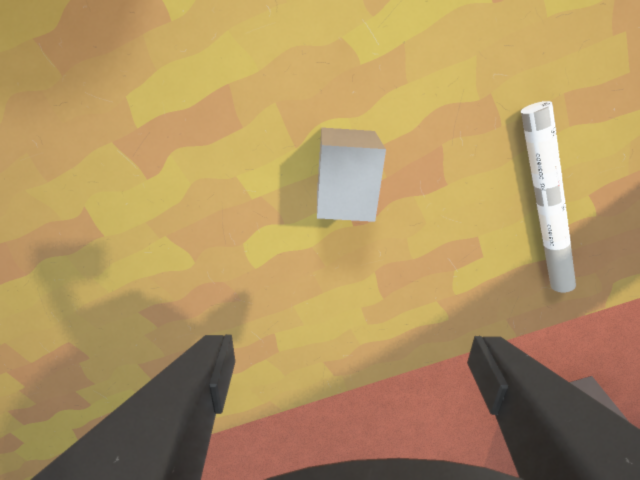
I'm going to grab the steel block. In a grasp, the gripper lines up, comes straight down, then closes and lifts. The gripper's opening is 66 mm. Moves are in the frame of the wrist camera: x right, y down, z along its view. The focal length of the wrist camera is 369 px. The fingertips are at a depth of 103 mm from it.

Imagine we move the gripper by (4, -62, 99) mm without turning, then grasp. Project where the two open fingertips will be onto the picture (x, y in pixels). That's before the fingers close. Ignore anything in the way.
(282, 182) and (403, 183)

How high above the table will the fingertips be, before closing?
44 mm

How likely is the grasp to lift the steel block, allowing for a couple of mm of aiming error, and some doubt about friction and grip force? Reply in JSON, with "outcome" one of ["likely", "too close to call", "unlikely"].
{"outcome": "too close to call"}

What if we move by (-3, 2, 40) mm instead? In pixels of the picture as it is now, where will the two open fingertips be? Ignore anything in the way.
(249, 323) and (419, 324)

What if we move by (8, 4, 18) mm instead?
(269, 344) and (470, 345)

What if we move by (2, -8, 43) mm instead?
(265, 294) and (431, 295)

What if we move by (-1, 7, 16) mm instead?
(241, 355) and (446, 356)

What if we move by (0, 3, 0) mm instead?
(234, 357) and (469, 358)
